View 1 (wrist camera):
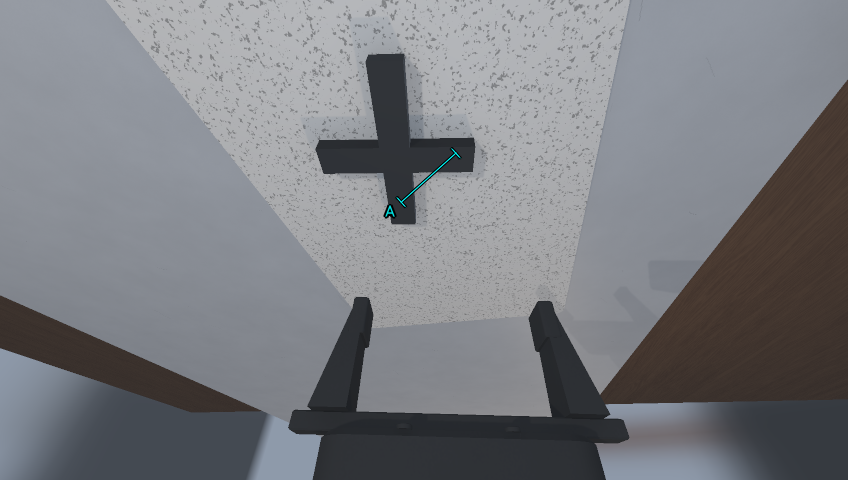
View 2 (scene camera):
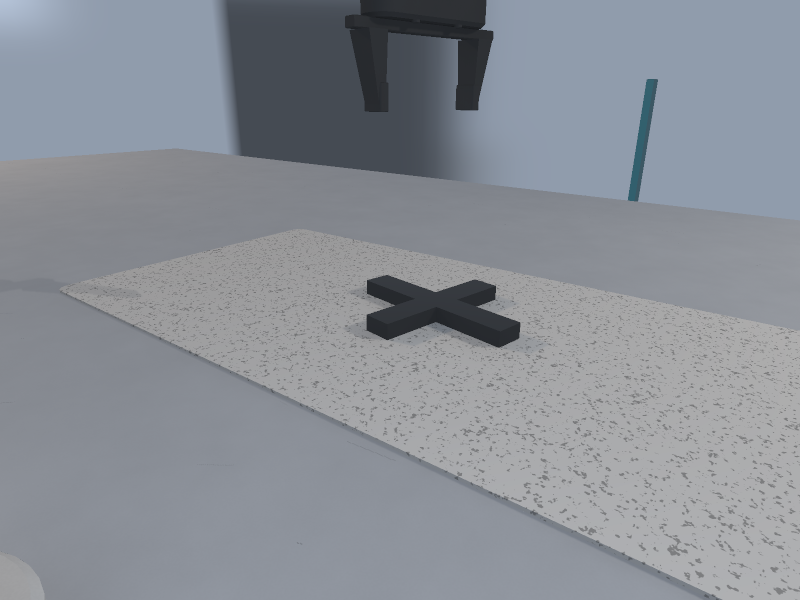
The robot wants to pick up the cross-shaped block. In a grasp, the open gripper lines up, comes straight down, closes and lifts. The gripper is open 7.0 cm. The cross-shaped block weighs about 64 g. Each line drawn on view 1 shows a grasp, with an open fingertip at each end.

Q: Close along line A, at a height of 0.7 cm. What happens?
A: A finger hits the cross-shaped block on the way in.
